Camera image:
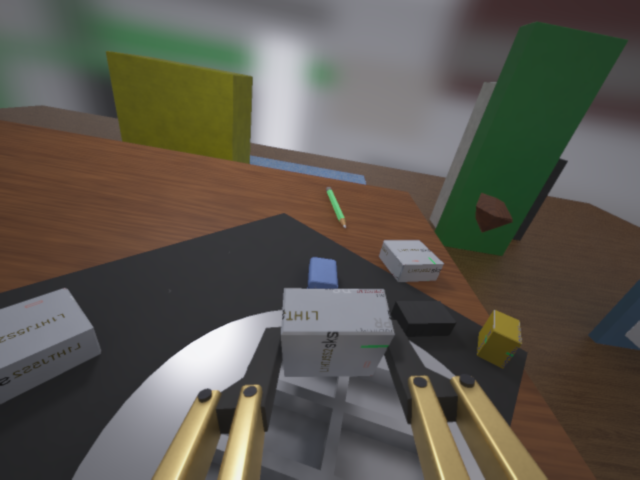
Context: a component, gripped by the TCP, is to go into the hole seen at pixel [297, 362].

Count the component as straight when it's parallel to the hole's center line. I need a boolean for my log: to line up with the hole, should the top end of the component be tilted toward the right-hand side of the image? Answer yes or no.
yes

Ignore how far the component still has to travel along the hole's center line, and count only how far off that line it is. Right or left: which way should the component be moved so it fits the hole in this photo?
left

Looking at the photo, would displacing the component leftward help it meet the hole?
Yes

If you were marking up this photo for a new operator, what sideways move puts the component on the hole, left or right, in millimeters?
Left, 15.2 mm

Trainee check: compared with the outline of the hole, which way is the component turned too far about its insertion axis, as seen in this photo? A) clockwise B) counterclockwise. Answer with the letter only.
B

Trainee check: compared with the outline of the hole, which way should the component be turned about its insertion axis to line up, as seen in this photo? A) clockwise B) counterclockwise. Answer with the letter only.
A

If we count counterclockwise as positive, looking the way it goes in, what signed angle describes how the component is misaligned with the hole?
17°

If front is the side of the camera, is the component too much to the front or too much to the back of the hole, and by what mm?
Too much to the front, 3.5 mm.

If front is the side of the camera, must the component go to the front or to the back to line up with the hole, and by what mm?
To the back, 3.5 mm.

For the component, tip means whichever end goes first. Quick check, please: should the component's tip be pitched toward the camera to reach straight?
Yes
